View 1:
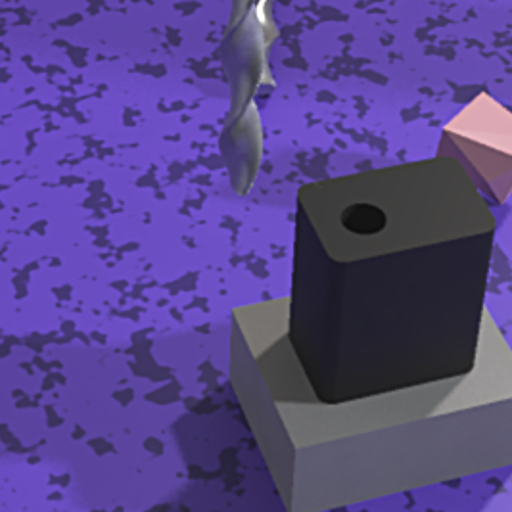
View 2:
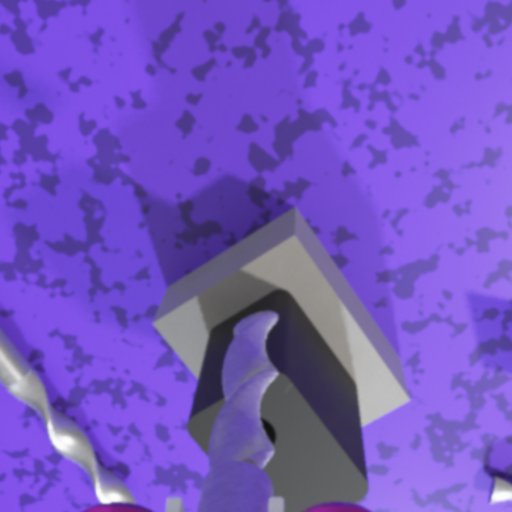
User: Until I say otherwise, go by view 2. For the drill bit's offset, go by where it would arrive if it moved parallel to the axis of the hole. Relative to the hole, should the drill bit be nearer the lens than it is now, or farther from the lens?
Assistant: Farther
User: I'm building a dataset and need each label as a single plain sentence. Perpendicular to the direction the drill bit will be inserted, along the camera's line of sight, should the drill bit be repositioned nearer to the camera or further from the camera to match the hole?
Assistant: It should be repositioned further from the camera.
